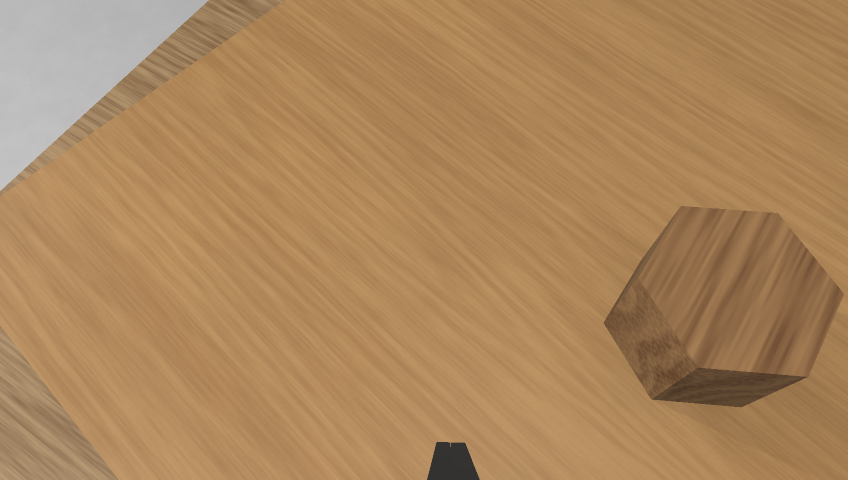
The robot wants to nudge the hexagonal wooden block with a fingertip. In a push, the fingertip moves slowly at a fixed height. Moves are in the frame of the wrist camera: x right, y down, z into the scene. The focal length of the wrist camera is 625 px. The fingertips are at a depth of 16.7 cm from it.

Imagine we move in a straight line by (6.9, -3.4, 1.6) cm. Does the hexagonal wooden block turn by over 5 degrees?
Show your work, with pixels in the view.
The push goes from (450, 460) to (682, 323).
In the view, it goes mostly right.
The center of mass is at (712, 309). Projected to the push's height, it's at (720, 302).
The push's line passes through the center of mass.
Pushing right, through the center of mass, slides it with almost no turn.
Answer: No
